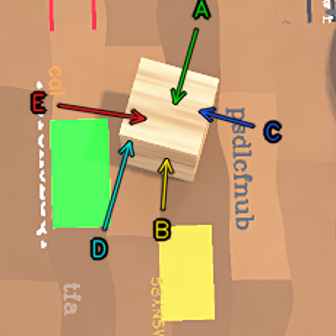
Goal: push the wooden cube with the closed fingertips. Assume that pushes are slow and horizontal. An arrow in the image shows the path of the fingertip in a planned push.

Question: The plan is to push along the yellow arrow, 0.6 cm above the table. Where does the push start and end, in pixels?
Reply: From (162, 209) to (166, 160)

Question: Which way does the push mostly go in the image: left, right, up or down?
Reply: up

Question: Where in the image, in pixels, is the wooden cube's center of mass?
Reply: (168, 124)

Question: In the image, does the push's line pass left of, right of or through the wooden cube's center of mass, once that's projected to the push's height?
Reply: Through it

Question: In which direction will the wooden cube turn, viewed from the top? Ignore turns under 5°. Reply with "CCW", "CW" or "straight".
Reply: straight
